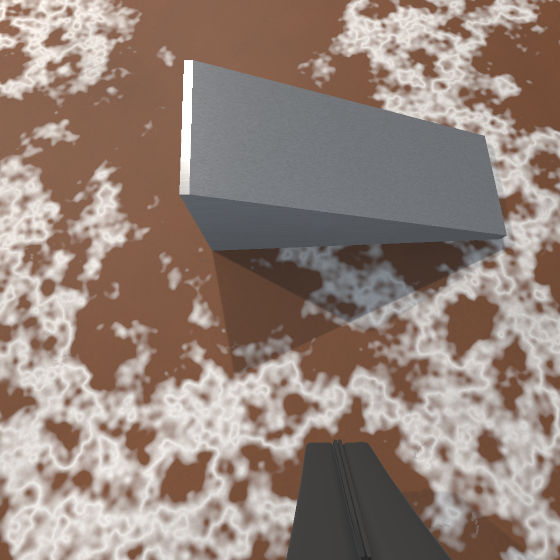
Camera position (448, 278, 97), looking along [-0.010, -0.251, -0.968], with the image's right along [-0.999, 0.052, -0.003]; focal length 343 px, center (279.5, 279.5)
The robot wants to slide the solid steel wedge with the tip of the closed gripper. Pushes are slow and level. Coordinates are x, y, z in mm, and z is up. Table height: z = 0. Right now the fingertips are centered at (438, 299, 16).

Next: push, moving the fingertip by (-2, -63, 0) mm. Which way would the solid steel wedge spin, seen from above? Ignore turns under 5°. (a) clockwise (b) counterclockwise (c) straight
c

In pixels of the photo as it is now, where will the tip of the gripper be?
(320, 196)

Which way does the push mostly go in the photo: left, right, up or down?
up

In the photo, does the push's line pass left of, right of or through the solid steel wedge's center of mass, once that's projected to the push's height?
Through it

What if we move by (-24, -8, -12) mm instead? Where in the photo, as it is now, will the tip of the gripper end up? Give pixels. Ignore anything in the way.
(419, 412)
